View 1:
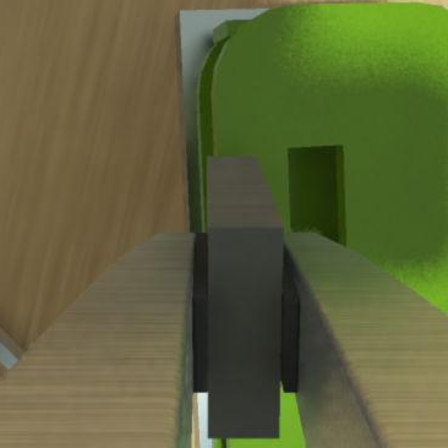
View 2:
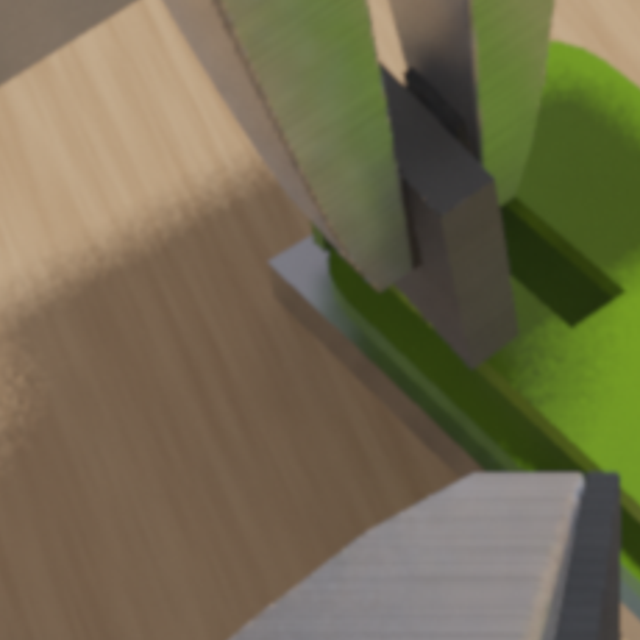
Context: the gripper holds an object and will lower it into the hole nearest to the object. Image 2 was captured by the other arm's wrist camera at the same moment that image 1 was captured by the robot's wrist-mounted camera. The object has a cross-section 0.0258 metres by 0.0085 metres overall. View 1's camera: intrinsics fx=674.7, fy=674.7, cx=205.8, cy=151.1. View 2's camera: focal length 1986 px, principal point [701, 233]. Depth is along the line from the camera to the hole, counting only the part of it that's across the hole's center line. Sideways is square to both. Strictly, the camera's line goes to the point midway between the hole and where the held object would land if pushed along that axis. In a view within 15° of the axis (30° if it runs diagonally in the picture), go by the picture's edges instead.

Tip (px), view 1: [231, 228]
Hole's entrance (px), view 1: [318, 221]
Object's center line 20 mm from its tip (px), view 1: [236, 268]
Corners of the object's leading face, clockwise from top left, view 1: [207, 156], [256, 156], [254, 297], [207, 297]
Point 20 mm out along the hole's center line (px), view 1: [360, 241]
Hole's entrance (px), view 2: [536, 255]
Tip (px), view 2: [440, 291]
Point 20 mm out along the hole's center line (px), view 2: [535, 163]
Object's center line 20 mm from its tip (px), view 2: [424, 221]
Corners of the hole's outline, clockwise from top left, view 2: [449, 220], [504, 186], [626, 291], [571, 329]
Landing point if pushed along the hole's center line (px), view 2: [441, 312]
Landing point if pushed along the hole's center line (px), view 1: [226, 224]

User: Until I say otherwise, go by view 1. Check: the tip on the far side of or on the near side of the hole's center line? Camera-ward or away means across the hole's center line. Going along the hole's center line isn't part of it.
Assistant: Near side

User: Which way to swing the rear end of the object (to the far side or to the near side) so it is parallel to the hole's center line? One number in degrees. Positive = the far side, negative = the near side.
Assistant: 4

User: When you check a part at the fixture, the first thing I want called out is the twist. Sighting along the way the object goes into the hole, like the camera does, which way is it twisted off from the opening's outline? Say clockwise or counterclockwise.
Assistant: clockwise

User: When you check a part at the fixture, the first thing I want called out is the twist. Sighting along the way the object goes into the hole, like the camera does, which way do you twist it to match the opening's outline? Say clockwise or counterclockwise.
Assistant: counterclockwise

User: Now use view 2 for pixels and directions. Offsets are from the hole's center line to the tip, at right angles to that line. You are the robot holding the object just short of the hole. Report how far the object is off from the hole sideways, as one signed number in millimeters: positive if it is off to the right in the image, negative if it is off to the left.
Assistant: -14 mm

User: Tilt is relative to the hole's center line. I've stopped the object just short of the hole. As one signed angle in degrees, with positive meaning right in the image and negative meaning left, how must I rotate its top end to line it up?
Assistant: 4°

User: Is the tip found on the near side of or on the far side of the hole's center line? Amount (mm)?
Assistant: 10 mm to the near side

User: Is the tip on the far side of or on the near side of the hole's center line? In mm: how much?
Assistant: 10 mm to the near side
